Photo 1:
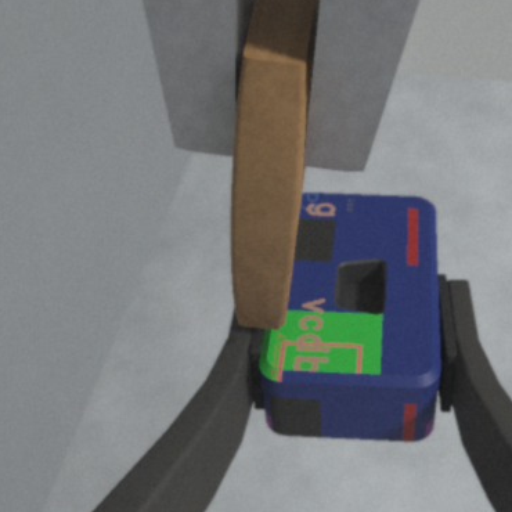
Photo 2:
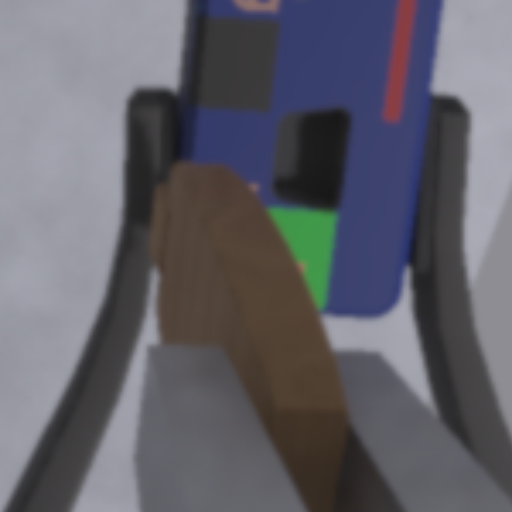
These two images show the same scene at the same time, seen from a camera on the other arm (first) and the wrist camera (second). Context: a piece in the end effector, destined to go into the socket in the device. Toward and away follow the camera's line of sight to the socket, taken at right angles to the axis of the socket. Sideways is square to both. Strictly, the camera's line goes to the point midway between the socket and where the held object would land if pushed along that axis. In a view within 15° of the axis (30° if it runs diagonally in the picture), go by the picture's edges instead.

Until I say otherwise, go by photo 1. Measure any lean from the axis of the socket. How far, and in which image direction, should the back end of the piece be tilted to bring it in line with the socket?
6° to the left
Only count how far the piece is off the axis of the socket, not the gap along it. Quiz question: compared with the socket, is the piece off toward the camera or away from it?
Toward it
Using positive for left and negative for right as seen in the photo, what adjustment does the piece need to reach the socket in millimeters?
-16 mm
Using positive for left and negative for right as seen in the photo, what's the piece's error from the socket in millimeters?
+16 mm
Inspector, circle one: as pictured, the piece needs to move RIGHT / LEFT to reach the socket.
Right
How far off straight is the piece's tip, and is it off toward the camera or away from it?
11°, away from the camera
